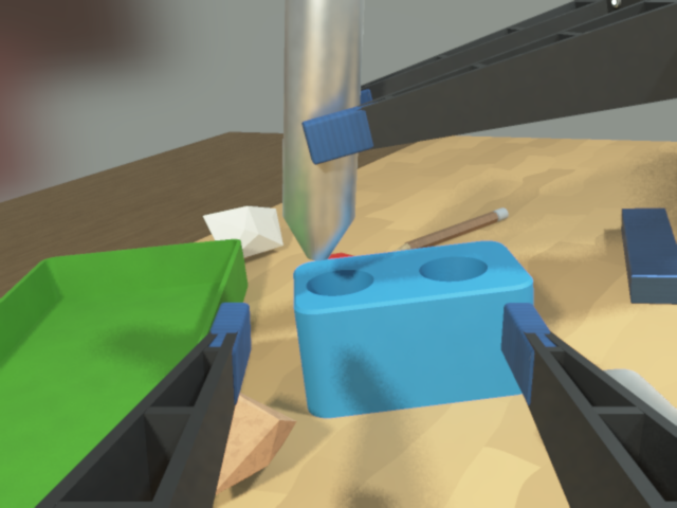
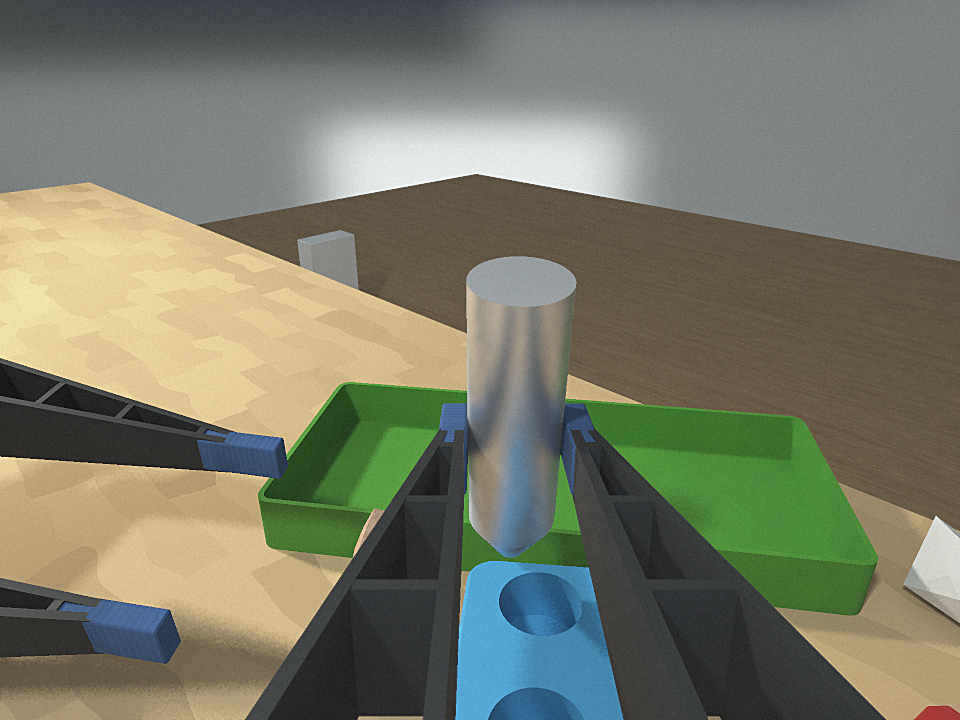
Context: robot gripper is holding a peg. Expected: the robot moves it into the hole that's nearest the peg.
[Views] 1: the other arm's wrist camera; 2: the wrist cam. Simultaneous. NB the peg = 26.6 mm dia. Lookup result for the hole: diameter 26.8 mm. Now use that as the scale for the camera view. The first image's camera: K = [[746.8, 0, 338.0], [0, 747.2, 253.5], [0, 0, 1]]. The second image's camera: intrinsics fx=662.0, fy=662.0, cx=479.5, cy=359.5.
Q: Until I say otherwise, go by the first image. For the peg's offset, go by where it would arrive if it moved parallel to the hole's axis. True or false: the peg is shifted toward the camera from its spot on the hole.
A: True

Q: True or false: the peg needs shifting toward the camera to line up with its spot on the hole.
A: False

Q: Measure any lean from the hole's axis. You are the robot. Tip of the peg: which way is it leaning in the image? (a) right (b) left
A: b

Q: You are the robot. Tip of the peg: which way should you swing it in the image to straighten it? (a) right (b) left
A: a

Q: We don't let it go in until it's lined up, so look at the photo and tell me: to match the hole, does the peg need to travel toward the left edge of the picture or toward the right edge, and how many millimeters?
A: Toward the right edge, 7.3 mm

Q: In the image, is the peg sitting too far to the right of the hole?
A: No

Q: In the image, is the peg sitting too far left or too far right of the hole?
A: Left
